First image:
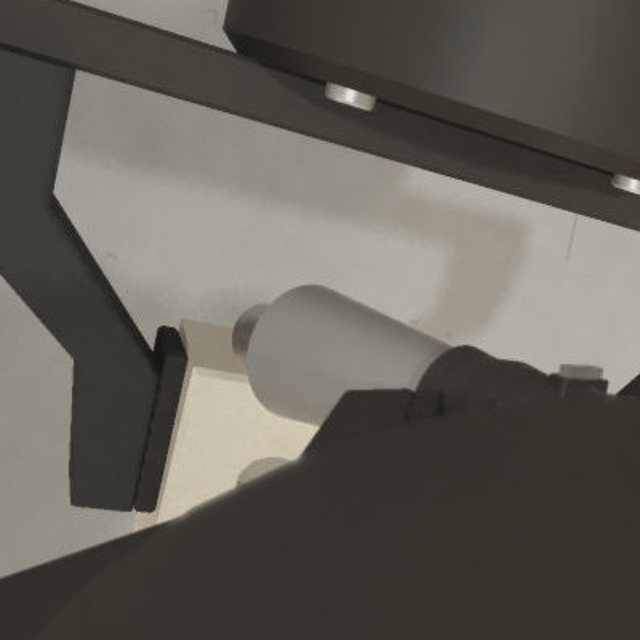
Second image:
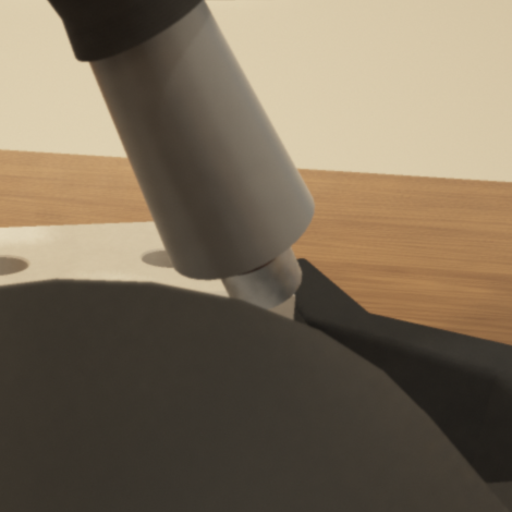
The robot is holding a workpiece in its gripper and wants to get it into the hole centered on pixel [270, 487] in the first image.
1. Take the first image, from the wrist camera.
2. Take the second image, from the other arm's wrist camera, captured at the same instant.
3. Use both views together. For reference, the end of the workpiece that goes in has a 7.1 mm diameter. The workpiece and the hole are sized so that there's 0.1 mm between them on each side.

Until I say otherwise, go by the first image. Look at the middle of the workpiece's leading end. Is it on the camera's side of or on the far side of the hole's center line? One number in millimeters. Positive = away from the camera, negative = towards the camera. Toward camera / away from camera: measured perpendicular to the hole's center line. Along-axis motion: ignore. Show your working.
The first image: tip at (259, 336), hole at (270, 487)
The second image: tip at (266, 287), hole at (172, 257)
Let g be the gap along the axis, d the offset away from the first image's camera, and s the offset to the right in the first image
s ≈ 4.2 mm
In the first image it looks -15.2 mm out along the axis: 0.47 g + 0.88 d - 0.03 s = -15.2
In the second image it looks -2.7 mm out along the axis: 0.95 g + 0.23 d - 0.2 s = -2.7
Solving: g = 2.5 mm, d = -18.5 mm
Answer: -18.5
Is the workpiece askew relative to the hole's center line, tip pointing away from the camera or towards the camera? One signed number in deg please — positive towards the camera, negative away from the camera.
6
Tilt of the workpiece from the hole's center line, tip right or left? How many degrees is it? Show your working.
Tip at (259, 336)
20 mm back along its center line: (395, 384)
If it were straight, that would be at (291, 412)
The difference has a component of 109.9 px right
At about 11.23 px/mm, that's 109.9 / 11.23 = 9.8 mm
Its tail end leans asin(9.8 / 20) = 29° that way, so its tip points left
Answer: 29 deg left
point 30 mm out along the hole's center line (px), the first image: (319, 636)
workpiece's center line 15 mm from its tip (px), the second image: (205, 157)
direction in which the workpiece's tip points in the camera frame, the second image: [0.46, 0.72, 0.51]
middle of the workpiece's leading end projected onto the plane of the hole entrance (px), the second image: (264, 312)
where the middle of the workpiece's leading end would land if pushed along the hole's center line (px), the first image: (256, 327)
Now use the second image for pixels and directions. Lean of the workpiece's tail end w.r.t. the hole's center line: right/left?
left
